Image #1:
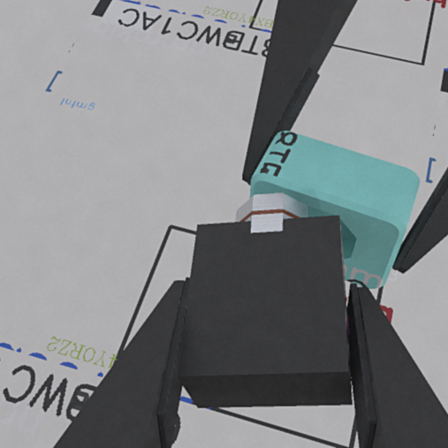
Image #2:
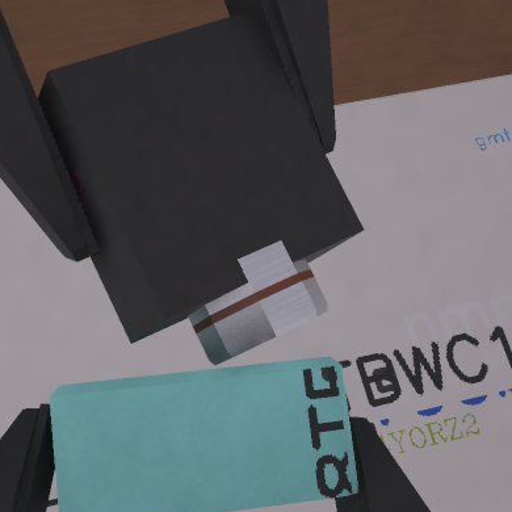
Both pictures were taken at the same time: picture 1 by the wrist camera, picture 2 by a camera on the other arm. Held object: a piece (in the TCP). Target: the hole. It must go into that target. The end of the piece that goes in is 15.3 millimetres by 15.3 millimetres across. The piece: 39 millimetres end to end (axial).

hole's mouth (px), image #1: (316, 235)
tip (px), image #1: (273, 214)
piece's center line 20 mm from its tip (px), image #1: (270, 295)
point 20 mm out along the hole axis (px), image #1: (286, 306)
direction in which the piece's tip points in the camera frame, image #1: [0.04, -0.76, 0.65]
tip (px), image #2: (271, 338)
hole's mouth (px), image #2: (190, 372)
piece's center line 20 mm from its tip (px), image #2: (202, 197)
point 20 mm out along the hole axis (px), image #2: (174, 221)
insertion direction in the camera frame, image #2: [0.11, 0.98, -0.15]
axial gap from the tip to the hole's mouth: 3.1 mm
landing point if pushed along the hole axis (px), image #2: (274, 362)
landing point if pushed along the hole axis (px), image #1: (278, 204)
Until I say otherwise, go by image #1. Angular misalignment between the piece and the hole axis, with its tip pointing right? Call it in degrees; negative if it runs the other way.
-20
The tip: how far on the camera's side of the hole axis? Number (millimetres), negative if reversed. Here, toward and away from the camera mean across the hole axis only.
4.2
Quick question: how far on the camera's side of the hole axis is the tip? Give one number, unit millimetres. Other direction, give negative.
4.2
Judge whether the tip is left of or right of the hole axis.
left
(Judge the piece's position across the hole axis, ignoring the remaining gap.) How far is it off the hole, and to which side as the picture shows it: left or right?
10.7 mm to the left
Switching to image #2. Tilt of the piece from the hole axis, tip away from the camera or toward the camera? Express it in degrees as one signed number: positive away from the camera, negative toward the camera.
2
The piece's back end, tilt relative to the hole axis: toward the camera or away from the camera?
toward
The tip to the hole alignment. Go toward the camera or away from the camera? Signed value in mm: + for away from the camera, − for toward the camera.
3.9
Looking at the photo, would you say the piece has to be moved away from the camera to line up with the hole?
Yes
